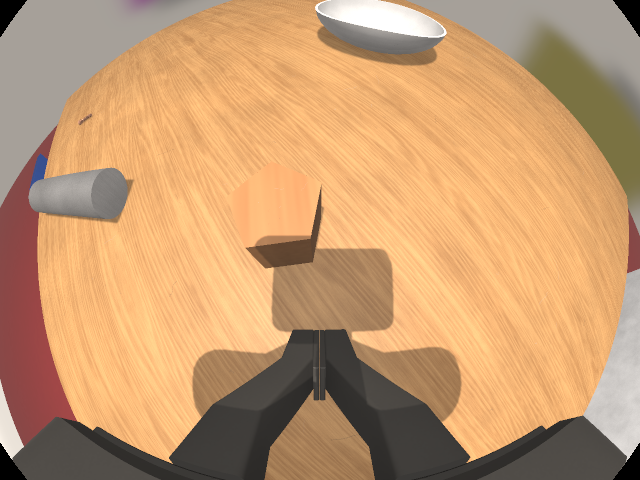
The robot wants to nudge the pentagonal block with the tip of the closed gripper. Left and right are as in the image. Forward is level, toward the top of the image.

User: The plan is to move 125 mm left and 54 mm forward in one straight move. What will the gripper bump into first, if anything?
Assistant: Nothing

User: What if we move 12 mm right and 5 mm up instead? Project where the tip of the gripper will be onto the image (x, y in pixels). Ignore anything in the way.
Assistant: (347, 346)

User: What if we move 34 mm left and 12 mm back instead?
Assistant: (247, 366)

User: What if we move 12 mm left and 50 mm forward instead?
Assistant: (295, 243)

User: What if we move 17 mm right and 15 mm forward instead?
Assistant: (355, 314)
